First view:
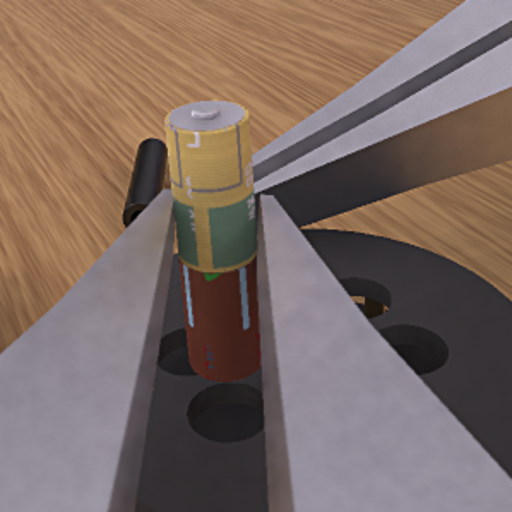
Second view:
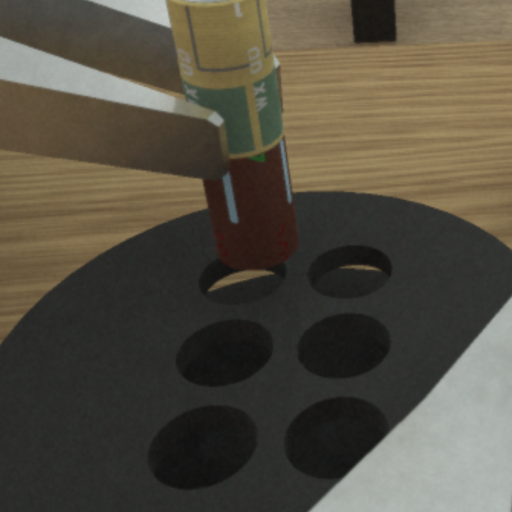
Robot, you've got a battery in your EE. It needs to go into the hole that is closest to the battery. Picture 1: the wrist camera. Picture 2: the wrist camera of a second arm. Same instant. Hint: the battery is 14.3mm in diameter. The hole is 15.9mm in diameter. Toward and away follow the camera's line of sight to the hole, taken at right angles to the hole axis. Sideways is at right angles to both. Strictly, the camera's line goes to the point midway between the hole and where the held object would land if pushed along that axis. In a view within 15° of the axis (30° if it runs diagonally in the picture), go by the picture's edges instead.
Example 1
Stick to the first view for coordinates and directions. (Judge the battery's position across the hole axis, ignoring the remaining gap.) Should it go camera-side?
Yes.
